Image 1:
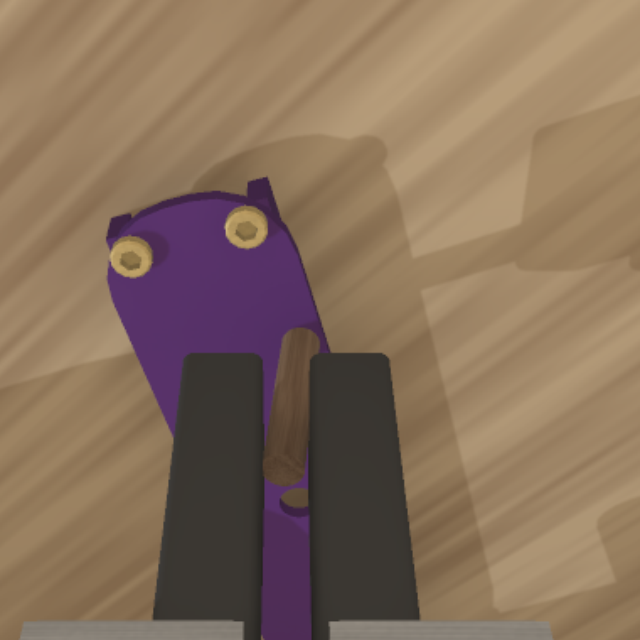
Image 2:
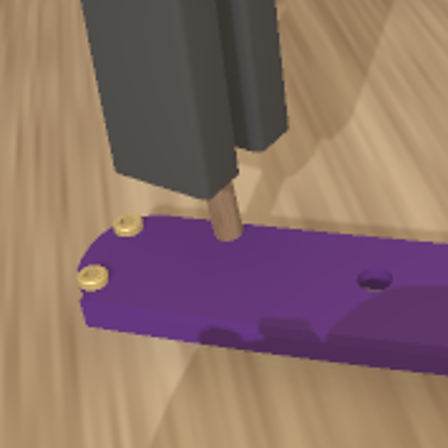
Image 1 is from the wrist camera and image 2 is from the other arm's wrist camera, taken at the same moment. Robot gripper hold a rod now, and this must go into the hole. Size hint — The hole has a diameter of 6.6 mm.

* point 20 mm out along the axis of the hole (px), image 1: [300, 590]
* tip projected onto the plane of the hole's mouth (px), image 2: [229, 233]
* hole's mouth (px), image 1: [299, 502]
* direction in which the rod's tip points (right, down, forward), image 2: [0.10, 0.81, 0.57]
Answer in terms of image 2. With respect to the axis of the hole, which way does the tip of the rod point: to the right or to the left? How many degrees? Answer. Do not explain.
right, 3 degrees
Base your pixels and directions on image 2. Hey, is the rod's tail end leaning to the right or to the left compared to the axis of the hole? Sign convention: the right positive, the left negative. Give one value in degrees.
-3
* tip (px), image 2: [228, 231]
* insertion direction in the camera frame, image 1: [0.00, -0.64, 0.77]
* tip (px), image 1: [300, 343]
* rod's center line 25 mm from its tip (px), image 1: [285, 451]
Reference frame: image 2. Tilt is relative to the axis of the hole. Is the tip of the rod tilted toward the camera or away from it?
away
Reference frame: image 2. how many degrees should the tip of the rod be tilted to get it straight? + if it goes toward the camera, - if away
+4°
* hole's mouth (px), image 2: [374, 279]
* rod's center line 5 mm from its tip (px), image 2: [224, 212]
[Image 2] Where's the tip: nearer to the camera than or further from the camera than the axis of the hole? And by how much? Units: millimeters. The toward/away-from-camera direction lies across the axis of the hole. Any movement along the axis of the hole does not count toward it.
further, 19 mm
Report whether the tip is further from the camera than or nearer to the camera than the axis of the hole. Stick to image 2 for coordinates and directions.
further
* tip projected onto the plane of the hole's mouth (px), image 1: [300, 342]
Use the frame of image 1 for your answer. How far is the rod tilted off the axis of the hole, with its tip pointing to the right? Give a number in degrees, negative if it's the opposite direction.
+5
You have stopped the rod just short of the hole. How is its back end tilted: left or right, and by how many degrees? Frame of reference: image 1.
Left, 5°
